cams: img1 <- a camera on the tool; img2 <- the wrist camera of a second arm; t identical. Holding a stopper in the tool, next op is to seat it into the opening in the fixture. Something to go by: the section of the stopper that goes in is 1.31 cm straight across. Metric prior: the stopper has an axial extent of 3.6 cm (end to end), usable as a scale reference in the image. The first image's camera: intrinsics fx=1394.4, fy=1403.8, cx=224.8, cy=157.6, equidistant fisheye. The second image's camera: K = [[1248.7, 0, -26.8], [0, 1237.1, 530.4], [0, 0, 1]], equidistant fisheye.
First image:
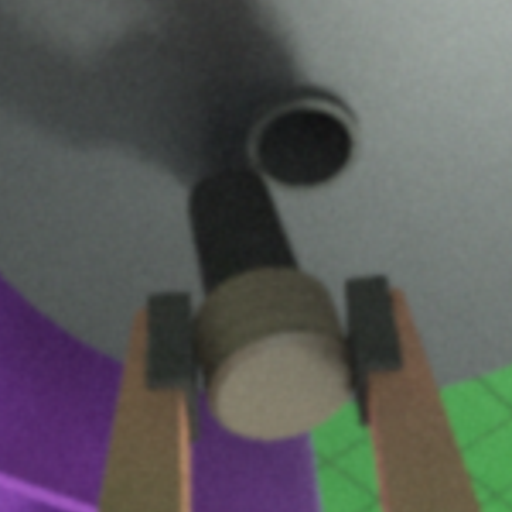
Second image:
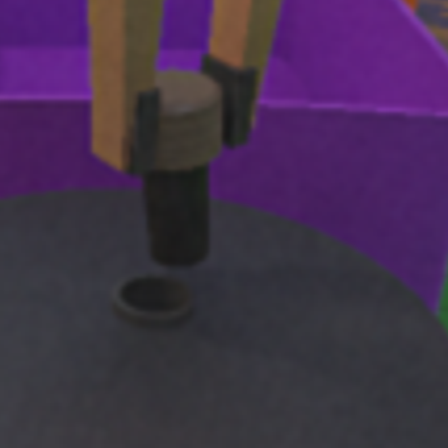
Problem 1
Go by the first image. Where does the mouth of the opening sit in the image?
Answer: [304, 148]
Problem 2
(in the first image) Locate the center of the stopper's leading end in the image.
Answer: [228, 201]
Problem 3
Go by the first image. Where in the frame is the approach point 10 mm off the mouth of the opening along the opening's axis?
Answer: [312, 192]
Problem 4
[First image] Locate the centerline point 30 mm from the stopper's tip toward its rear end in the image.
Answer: [273, 356]
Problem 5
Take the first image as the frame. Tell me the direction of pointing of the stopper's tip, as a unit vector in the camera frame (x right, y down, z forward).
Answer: [-0.18, -0.61, 0.77]
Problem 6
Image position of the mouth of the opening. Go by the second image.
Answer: [153, 294]
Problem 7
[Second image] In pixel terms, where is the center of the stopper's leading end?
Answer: [179, 252]
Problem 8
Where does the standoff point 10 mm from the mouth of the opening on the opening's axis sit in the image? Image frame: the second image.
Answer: [157, 250]
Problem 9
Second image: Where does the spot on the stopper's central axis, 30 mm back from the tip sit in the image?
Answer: [172, 117]
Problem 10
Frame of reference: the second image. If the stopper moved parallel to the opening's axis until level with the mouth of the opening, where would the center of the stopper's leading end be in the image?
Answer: [178, 266]
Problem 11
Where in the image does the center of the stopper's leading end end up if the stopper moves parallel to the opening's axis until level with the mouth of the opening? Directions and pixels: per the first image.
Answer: [227, 186]
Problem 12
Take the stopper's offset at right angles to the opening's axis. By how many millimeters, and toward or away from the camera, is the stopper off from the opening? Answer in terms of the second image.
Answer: 11.6 mm away from the camera.
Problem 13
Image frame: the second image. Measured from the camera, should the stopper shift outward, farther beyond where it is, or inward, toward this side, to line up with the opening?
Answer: Inward
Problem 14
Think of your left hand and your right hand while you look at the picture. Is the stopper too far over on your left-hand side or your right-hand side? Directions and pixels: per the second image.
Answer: It's too far over on the right-hand side.
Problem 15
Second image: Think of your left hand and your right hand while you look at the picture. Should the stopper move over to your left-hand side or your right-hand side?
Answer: It should move over to the left-hand side.
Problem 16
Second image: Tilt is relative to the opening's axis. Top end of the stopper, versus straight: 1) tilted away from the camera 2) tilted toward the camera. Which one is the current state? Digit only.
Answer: 2
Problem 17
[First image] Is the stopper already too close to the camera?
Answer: No
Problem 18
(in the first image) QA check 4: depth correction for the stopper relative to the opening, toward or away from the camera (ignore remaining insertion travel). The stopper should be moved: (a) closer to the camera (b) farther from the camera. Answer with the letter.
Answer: a
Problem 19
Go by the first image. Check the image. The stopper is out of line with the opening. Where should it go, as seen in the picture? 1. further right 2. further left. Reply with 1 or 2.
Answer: 1
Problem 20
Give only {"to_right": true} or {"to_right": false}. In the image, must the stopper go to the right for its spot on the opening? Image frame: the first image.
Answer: {"to_right": true}
